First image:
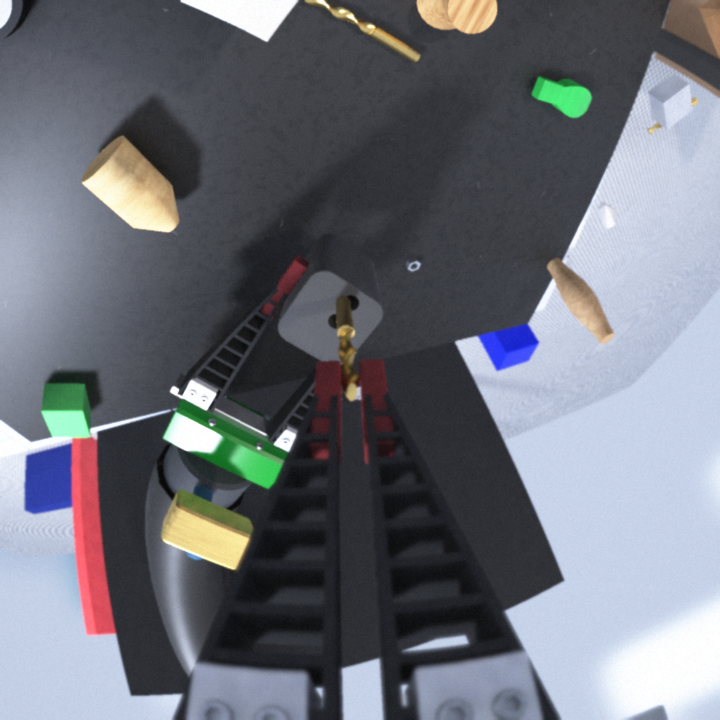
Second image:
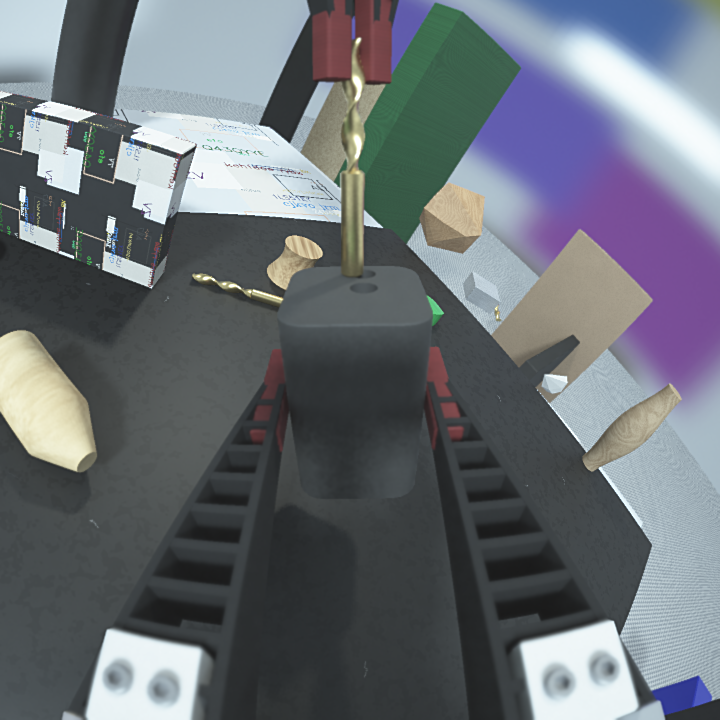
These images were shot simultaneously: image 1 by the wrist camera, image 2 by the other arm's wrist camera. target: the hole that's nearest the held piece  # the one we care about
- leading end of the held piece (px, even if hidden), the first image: [342, 302]
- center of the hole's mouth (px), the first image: [350, 303]
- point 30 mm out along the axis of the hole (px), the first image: [351, 336]
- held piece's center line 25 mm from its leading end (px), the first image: [345, 327]
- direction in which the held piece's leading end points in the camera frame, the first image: [-0.08, -0.51, 0.85]
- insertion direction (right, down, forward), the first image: [-0.04, -0.54, 0.84]
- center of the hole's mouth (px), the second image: [362, 273]
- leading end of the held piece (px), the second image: [352, 274]
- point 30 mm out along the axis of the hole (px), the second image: [362, 174]
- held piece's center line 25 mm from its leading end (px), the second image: [352, 190]
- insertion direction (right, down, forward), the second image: [0.01, 0.84, 0.54]
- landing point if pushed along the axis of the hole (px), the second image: [352, 275]
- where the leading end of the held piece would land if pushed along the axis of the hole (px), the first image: [342, 301]
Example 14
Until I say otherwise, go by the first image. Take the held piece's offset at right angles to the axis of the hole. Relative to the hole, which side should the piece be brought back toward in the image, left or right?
Right
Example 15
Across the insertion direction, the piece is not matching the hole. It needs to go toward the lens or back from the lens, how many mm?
Back from the lens, 0.7 mm.
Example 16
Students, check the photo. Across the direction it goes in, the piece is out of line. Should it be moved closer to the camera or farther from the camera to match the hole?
Farther
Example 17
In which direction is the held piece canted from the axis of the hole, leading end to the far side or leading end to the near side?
far side
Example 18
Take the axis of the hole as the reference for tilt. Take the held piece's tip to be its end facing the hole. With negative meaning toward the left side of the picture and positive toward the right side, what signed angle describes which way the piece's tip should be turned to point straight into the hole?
+2°
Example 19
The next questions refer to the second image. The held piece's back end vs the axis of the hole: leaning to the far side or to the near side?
far side
